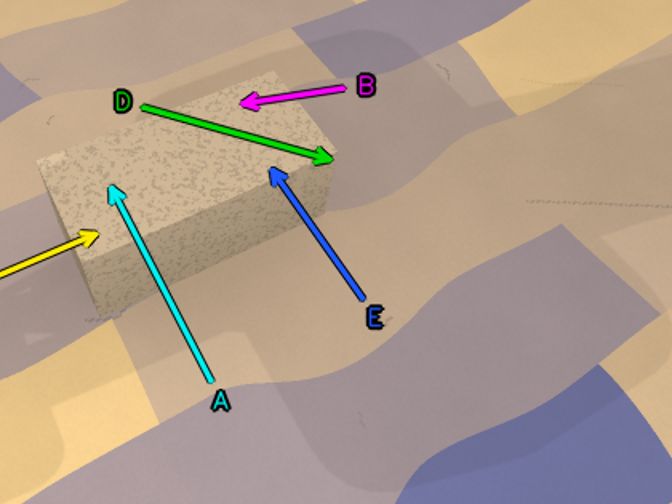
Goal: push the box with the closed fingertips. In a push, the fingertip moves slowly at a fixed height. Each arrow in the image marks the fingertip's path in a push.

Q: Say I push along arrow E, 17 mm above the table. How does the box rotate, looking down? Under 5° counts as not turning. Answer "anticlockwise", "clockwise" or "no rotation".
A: anticlockwise
